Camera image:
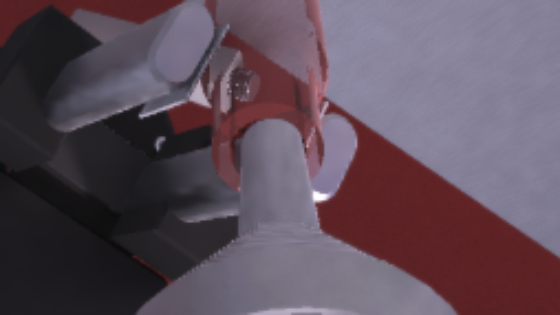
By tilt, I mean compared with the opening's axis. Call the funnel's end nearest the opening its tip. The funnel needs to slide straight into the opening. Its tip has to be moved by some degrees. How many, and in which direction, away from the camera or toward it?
2 degrees, away from the camera.

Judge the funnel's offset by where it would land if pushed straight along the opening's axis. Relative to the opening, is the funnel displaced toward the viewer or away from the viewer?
Toward the viewer

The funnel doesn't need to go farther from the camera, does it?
Yes, it does.

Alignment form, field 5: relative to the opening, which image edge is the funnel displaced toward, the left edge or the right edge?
Right edge
